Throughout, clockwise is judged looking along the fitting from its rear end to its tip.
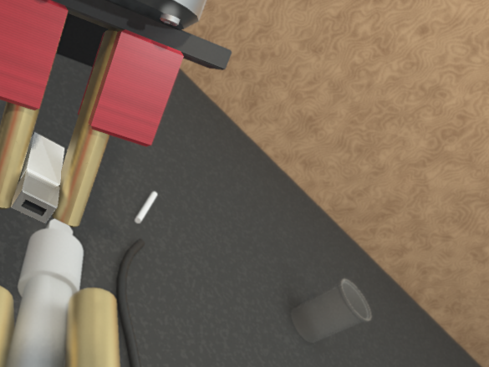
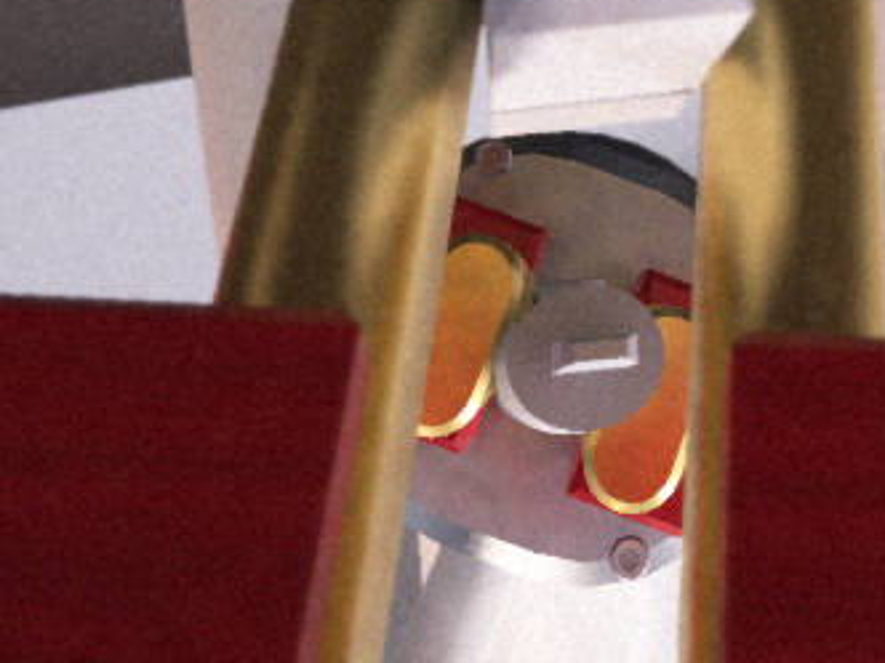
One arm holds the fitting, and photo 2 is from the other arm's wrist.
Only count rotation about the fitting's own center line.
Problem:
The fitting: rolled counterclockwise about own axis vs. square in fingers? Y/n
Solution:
No
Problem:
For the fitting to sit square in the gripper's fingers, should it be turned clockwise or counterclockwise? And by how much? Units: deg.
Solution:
Counterclockwise, 25°
